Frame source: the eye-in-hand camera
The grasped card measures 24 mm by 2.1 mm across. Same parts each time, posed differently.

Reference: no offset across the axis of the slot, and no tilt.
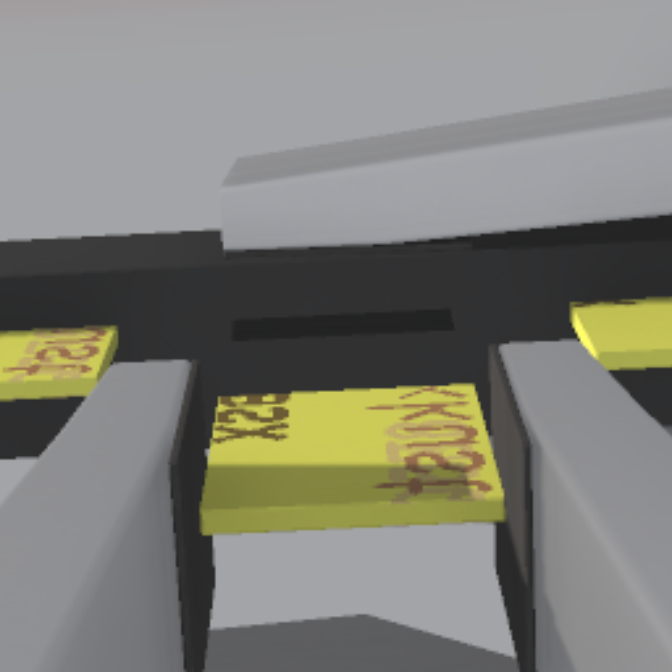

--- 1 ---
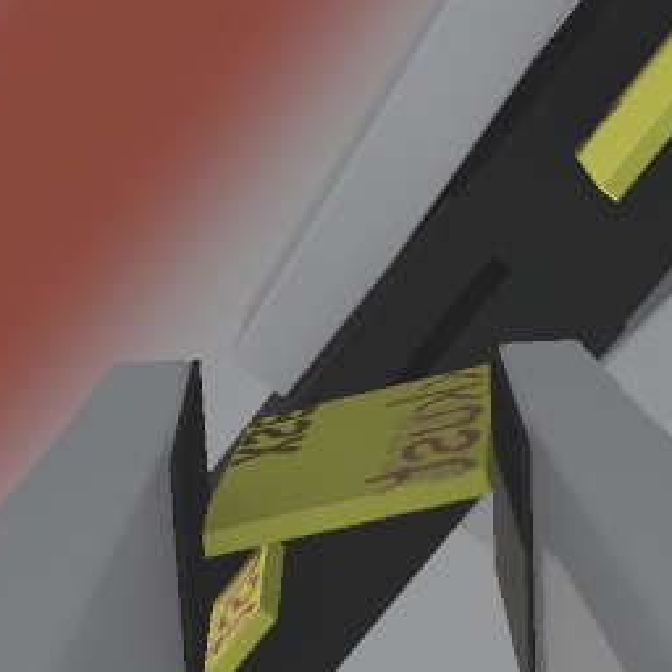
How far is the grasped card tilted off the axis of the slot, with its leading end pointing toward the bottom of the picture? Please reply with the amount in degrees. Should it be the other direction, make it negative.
-0.8

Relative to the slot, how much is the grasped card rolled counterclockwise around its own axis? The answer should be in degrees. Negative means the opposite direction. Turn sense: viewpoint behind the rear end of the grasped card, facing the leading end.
-37.1

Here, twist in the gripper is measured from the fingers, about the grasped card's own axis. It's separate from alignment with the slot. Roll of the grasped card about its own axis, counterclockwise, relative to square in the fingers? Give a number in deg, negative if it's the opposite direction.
+12.8
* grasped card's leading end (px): (375, 401)
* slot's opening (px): (425, 357)

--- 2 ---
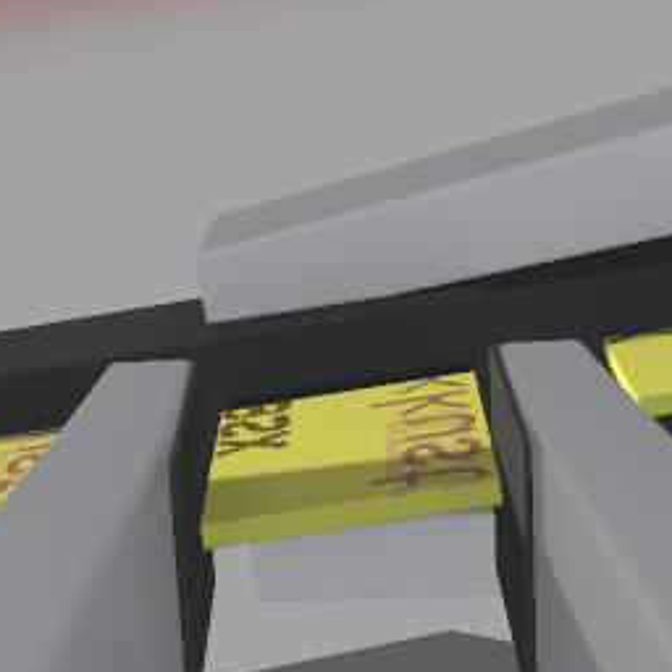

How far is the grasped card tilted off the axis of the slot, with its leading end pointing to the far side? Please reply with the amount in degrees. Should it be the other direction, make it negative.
0.0

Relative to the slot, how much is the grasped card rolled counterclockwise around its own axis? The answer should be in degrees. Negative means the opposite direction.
0.0

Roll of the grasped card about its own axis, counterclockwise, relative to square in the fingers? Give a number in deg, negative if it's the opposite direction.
+6.7
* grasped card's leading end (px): (349, 401)
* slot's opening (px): (350, 392)

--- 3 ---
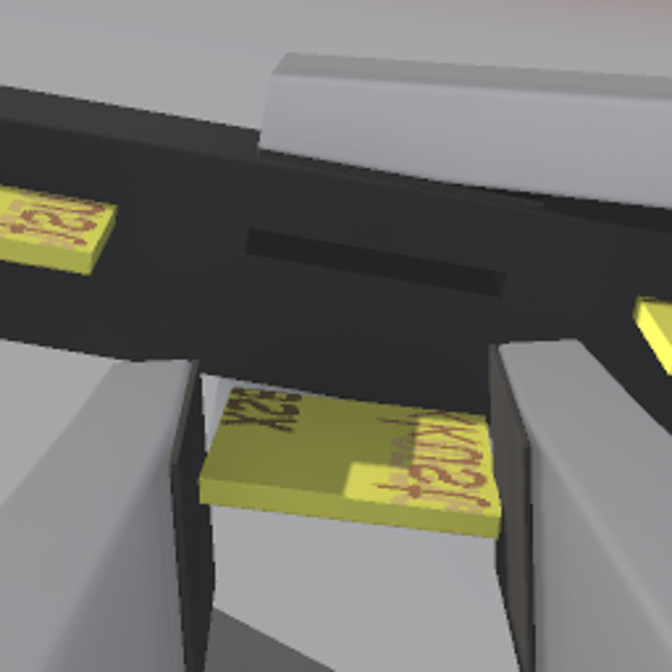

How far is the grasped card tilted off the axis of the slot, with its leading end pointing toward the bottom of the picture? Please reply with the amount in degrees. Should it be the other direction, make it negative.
+3.0

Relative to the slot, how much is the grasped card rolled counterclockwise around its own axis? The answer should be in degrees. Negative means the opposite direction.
+3.9

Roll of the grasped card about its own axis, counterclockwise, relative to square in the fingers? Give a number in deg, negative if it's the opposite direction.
-9.2
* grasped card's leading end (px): (357, 411)
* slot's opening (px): (376, 263)

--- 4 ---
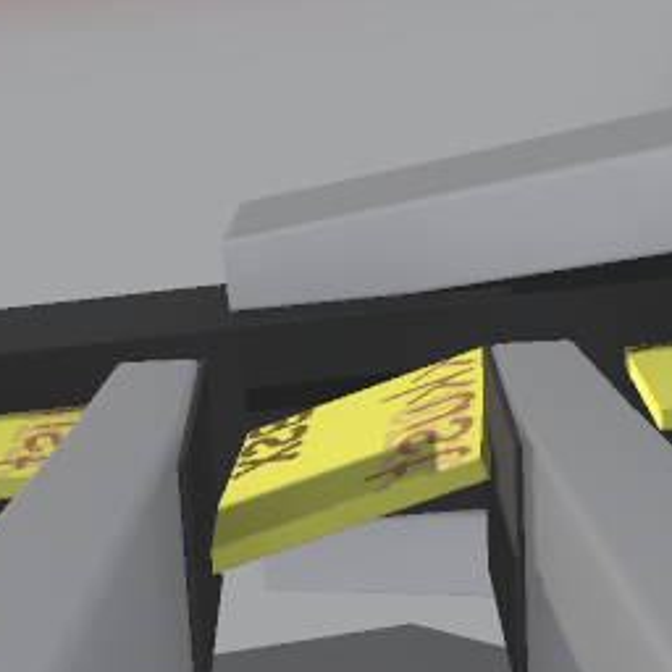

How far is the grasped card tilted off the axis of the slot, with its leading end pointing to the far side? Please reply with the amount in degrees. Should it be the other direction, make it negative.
0.0

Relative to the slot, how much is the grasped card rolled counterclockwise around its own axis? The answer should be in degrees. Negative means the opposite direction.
+15.8

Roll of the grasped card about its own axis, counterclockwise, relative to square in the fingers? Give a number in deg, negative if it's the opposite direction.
+19.2
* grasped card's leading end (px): (370, 398)
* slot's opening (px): (369, 387)

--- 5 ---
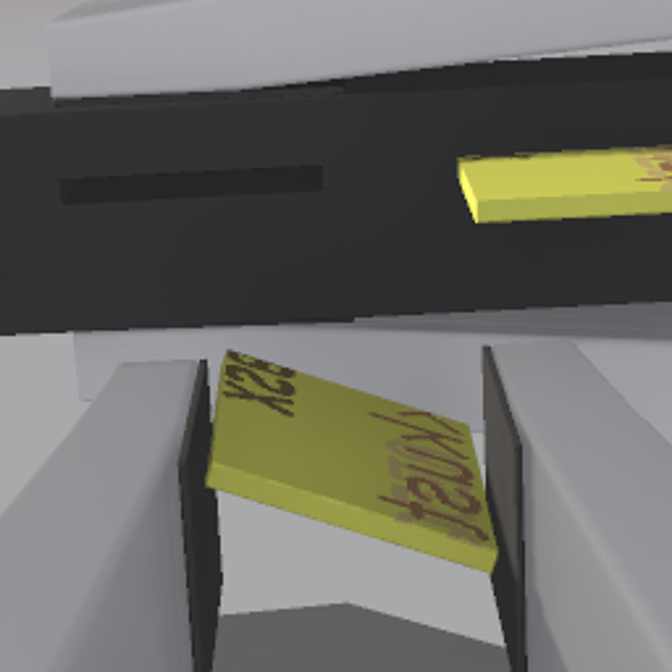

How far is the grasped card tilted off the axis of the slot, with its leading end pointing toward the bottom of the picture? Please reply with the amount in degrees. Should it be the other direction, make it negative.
-1.1

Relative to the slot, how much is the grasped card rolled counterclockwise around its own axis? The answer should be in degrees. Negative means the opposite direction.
-21.2

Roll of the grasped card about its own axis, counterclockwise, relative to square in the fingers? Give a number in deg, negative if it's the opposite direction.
-21.2
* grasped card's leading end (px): (344, 396)
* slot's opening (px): (191, 184)

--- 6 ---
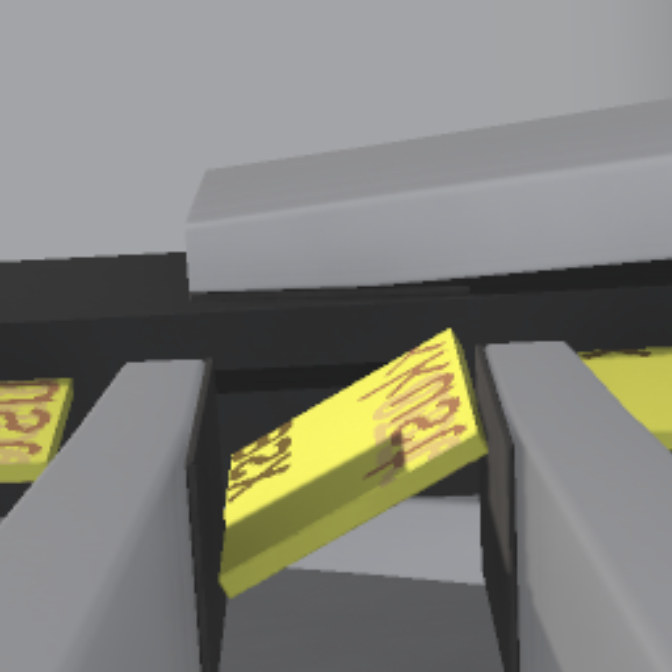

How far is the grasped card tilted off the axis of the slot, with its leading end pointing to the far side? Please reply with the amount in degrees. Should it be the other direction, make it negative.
+5.7

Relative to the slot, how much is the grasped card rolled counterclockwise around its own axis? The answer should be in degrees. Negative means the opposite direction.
+28.3

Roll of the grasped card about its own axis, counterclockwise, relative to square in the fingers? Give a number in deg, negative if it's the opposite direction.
+28.3
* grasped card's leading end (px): (345, 400)
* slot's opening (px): (323, 376)

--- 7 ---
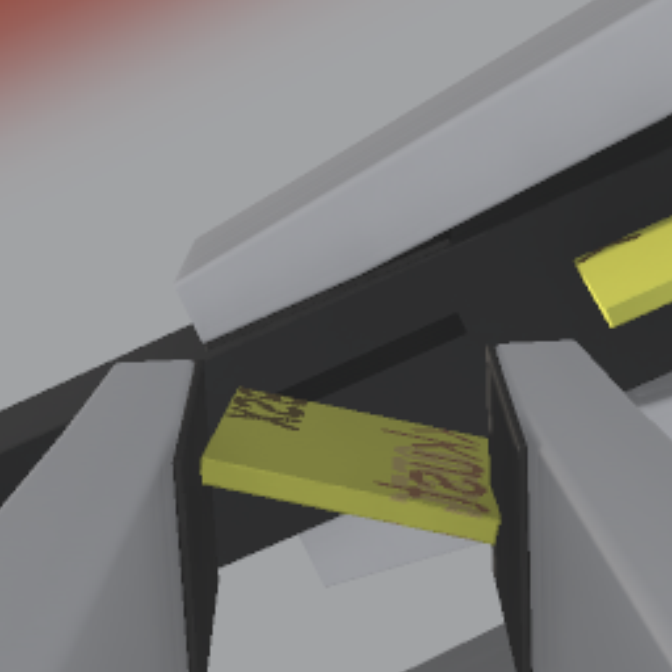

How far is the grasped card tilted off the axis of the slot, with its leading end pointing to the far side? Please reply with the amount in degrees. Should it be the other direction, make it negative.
+6.3

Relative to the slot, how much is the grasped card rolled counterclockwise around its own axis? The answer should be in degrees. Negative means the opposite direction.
-36.1

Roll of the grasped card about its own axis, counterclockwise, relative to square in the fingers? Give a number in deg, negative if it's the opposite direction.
-14.3
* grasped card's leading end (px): (361, 422)
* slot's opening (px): (350, 372)
